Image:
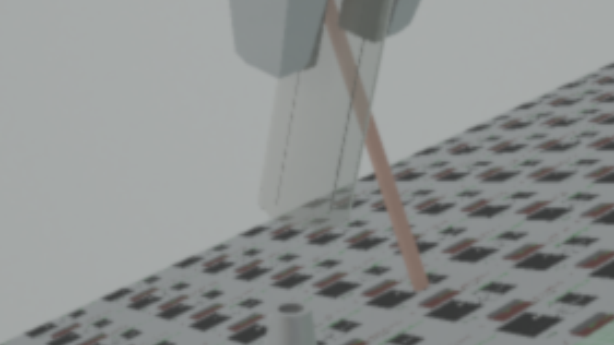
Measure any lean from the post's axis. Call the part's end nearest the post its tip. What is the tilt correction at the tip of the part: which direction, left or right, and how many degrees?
Right, 9°
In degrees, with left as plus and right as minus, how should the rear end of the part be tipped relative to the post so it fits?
+9°
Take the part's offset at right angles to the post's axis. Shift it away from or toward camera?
Toward
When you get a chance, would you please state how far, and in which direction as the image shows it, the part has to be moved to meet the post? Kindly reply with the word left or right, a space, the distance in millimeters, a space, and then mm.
left 1.9 mm
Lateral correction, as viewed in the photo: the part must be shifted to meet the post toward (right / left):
Left
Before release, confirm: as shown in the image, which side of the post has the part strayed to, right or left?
Right
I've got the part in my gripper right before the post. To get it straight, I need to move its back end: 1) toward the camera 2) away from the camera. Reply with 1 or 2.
2
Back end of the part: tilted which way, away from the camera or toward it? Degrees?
Toward the camera, 14°
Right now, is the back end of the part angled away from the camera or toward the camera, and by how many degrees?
Toward the camera, 14 degrees
